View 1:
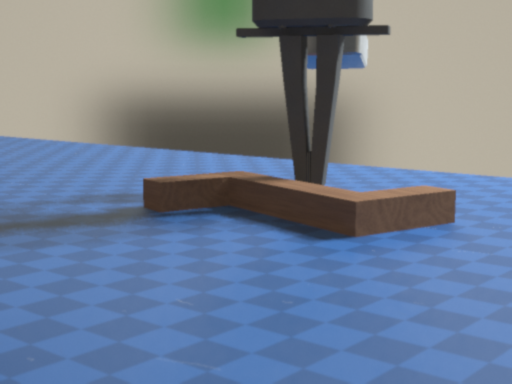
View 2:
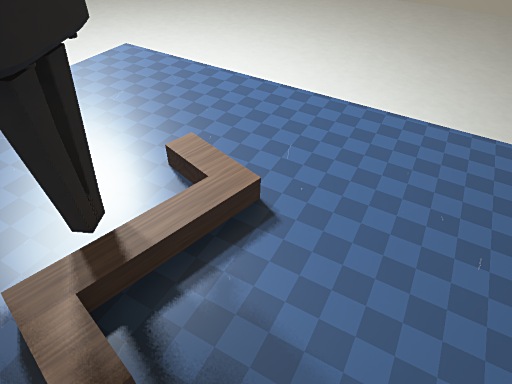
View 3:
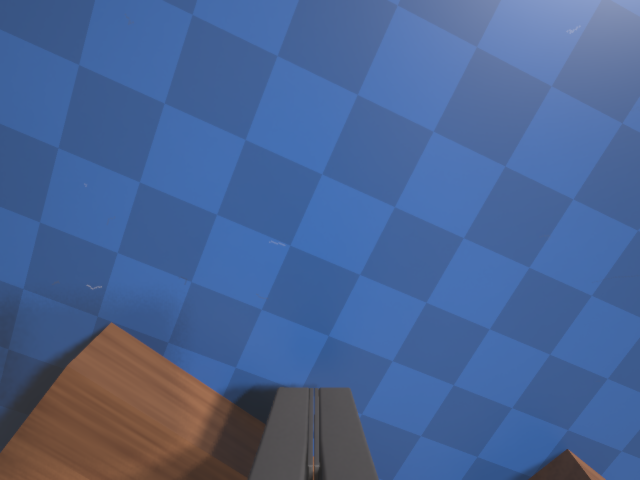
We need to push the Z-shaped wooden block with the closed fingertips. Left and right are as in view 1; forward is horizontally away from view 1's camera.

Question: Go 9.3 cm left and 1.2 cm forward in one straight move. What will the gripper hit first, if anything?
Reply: The Z-shaped wooden block
